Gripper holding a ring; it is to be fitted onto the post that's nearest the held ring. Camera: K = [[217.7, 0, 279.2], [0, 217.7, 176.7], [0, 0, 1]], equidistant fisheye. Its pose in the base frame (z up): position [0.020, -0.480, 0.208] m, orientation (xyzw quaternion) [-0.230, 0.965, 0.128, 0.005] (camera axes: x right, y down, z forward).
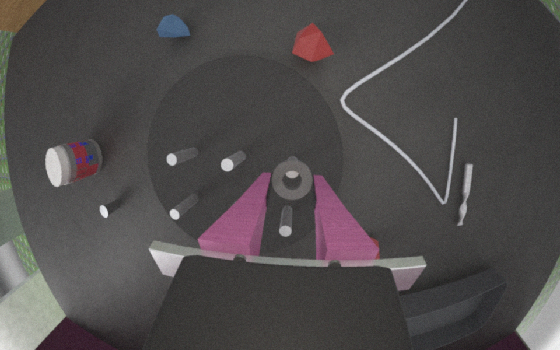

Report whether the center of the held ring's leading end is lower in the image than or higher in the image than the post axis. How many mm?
Lower, 2.7 mm
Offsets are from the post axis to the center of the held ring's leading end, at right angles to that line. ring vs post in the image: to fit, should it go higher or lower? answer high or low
high
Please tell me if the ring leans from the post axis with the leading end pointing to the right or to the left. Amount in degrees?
Can't tell exactly from this view: somewhere between 22 degrees left and 7 degrees right. I'd look again from closer, or from another side.
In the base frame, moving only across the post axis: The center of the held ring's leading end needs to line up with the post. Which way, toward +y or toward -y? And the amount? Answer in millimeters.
-y, 2.3 mm
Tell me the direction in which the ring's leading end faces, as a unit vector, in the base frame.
[0.00, 0.00, -1.00]
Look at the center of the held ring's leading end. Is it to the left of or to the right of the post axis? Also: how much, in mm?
Right, 0.3 mm
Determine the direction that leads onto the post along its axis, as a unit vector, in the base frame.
[0.00, 0.00, -1.00]
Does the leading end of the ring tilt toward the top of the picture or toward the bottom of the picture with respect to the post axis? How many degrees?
Can't tell exactly from this view: somewhere between 9 degrees up and 20 degrees down. I'd look again from closer, or from another side.
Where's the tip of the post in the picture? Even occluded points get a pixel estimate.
(292, 171)
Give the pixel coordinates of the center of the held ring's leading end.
(292, 178)
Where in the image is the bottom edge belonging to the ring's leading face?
(291, 196)
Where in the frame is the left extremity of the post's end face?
(285, 171)
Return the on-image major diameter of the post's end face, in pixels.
13 px
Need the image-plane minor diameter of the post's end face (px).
13 px
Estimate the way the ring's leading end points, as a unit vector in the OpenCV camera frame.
[0.07, -0.25, 0.97]
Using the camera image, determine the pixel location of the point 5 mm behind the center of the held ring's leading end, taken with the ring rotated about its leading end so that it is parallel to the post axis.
(292, 180)
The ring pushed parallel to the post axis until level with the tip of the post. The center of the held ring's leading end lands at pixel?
(292, 175)
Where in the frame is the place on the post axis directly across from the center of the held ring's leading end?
(291, 174)
